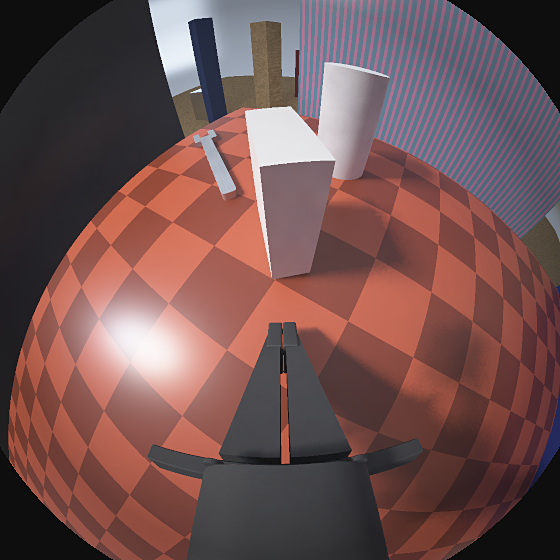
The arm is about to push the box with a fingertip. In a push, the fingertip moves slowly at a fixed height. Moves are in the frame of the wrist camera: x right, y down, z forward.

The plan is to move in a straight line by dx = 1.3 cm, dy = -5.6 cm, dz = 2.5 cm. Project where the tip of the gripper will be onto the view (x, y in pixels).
(301, 244)

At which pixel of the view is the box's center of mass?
(280, 194)

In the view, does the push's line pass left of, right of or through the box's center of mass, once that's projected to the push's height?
Right of it

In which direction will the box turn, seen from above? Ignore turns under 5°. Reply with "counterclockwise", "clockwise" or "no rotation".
counterclockwise

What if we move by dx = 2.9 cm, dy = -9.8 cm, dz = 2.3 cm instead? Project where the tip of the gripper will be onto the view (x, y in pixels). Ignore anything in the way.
(322, 189)
